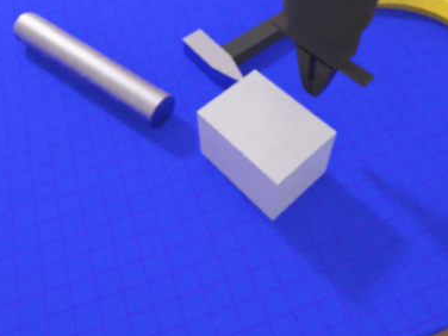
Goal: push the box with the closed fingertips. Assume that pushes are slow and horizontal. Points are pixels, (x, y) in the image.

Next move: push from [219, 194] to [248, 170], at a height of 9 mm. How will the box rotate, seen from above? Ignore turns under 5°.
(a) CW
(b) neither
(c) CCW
b
